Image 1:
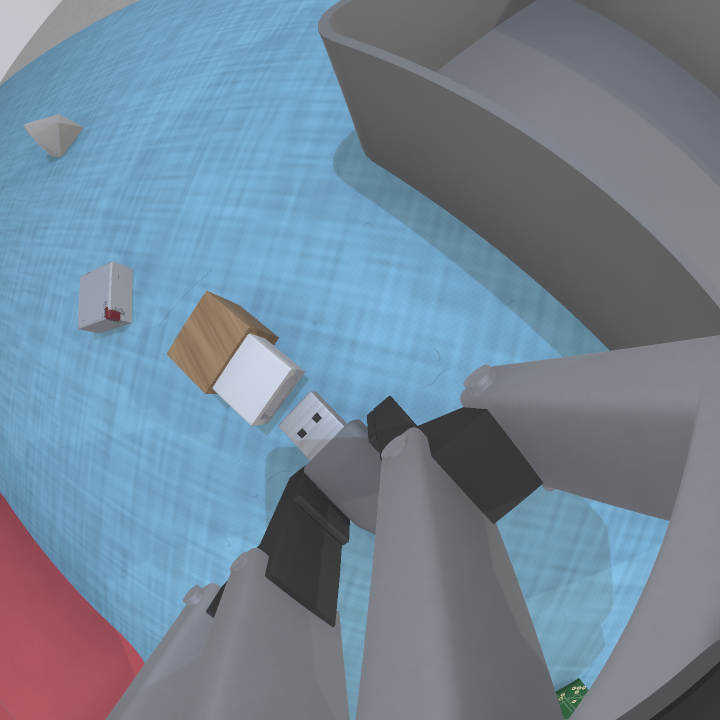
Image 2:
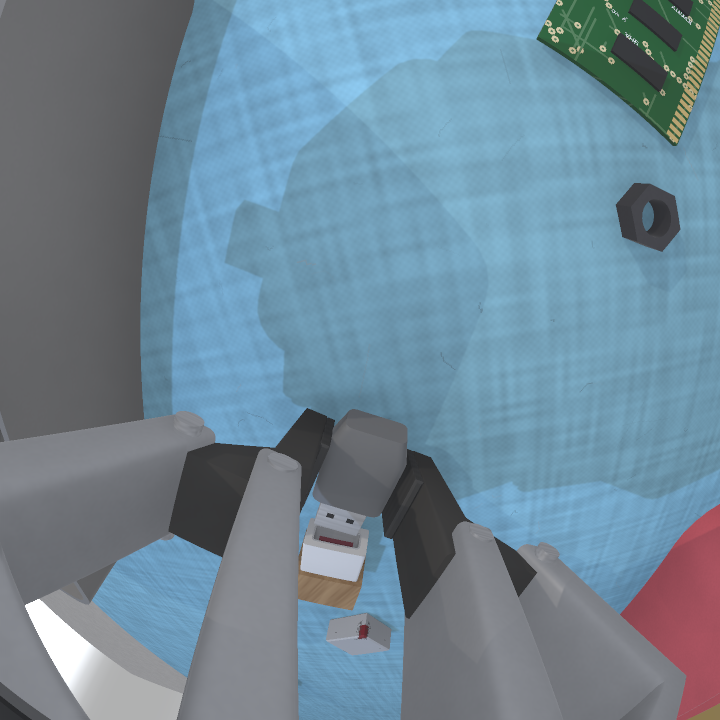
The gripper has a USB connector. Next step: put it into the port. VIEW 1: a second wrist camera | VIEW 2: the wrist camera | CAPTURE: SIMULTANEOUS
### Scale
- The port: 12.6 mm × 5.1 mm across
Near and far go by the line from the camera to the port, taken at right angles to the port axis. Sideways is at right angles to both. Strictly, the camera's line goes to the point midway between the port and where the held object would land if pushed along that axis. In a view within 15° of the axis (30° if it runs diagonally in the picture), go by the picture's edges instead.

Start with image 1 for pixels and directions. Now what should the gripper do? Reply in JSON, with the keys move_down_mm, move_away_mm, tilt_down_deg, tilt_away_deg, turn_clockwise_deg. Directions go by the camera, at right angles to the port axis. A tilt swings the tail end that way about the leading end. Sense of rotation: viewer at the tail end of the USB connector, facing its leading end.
{"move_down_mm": 1.0, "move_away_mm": -0.1, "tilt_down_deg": -7, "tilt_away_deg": -1, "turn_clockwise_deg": 0}
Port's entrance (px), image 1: (278, 398)
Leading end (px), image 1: (296, 408)
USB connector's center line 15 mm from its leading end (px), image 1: (339, 453)
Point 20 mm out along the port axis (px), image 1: (340, 450)
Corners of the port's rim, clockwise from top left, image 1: (289, 377), (297, 378), (269, 417), (260, 418)
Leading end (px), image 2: (336, 524)
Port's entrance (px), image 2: (337, 537)
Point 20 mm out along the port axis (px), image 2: (347, 489)
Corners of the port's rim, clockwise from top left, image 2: (316, 525), (360, 534), (358, 548), (313, 539)
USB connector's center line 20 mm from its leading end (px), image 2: (356, 476)
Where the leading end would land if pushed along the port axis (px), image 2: (334, 535)
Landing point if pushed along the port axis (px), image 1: (281, 395)
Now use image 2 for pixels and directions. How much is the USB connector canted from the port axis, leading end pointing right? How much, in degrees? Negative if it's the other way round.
-7
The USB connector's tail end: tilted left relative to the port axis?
No
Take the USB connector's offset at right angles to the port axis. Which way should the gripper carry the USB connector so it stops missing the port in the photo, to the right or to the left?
It should carry it to the right.
